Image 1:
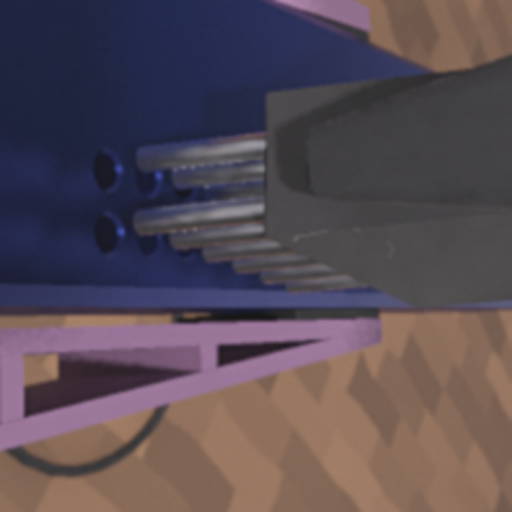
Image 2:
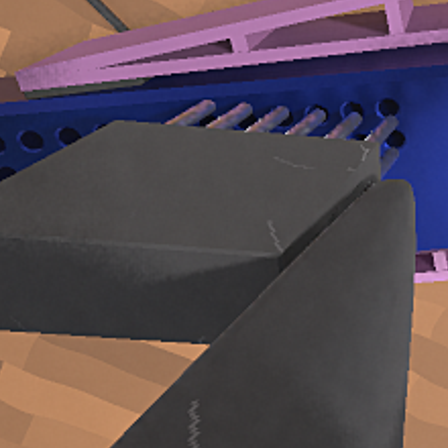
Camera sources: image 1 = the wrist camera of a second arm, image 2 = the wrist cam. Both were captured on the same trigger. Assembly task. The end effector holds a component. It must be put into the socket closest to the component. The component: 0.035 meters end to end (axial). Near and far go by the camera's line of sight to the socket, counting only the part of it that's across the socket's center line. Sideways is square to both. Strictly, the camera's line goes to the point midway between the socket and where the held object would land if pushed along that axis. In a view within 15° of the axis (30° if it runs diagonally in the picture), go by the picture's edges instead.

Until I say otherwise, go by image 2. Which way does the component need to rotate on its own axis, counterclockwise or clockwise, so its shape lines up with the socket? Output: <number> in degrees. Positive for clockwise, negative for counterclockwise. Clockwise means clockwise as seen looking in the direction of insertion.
-9

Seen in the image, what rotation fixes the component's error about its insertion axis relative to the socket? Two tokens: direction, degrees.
anticlockwise 9

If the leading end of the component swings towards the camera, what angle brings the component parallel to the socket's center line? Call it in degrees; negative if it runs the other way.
-5

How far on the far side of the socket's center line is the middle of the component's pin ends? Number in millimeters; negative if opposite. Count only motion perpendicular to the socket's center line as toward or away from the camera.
-2.0

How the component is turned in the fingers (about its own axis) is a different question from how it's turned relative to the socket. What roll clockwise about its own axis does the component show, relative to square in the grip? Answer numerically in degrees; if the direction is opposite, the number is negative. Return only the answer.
9

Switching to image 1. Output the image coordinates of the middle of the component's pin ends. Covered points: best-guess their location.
(224,228)

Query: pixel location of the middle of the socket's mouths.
(204,214)

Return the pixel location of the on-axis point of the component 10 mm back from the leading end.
(331,217)

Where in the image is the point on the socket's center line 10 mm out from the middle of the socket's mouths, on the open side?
(304,205)

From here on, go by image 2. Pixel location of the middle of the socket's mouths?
(303,132)

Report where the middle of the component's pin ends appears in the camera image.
(301,130)

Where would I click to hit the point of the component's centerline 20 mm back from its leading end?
(212,206)

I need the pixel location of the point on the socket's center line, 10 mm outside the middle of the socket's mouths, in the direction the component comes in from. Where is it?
(271,163)

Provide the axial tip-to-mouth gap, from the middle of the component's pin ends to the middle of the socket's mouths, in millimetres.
2.9

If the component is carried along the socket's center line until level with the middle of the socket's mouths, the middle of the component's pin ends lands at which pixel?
(310,122)

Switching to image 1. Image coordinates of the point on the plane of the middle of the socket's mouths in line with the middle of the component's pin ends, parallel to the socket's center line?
(195,230)

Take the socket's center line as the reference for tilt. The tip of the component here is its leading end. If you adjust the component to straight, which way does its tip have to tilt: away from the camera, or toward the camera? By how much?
Away from the camera, 5 degrees
